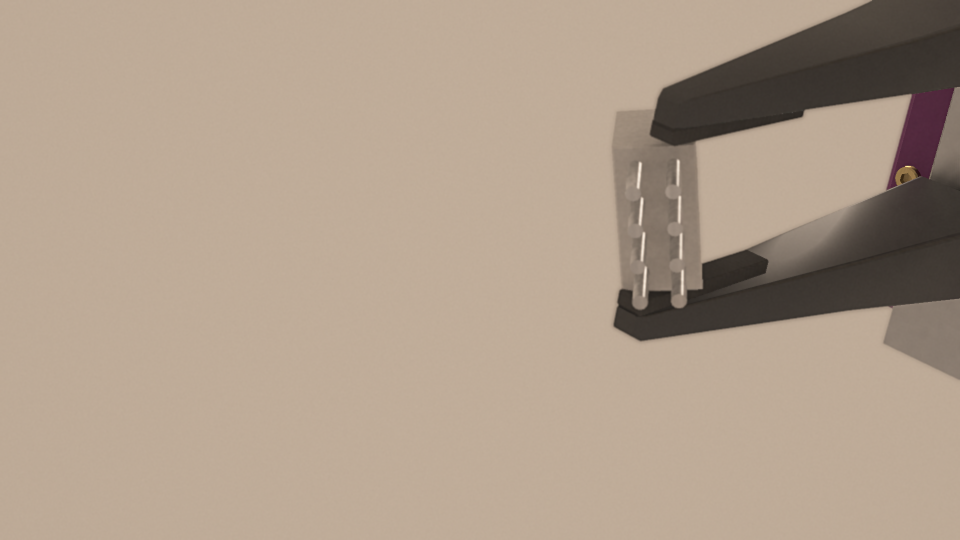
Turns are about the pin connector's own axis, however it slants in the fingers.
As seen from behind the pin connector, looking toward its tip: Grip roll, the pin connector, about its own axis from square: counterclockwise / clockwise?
clockwise

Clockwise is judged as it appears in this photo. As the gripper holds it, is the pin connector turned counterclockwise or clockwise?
counterclockwise

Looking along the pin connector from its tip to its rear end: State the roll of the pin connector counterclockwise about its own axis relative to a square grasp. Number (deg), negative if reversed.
14
